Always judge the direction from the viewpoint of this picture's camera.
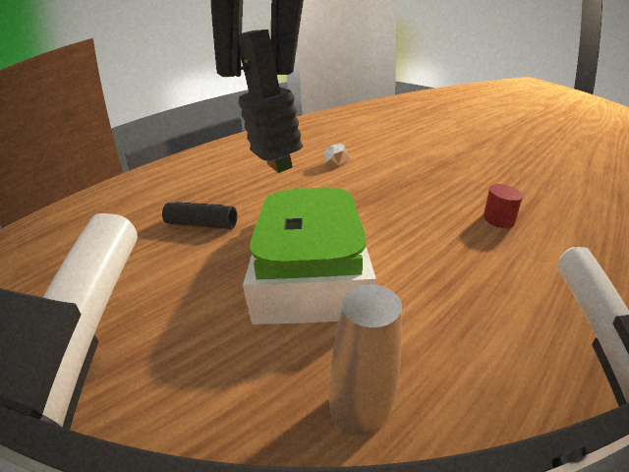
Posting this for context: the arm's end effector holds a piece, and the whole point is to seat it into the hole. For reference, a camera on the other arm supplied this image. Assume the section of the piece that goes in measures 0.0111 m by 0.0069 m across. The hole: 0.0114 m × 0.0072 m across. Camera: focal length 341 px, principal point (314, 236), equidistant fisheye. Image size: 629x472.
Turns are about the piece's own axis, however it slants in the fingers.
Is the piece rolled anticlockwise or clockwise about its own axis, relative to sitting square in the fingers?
Anticlockwise

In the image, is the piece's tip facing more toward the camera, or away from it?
Away

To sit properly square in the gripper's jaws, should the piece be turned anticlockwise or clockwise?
Clockwise
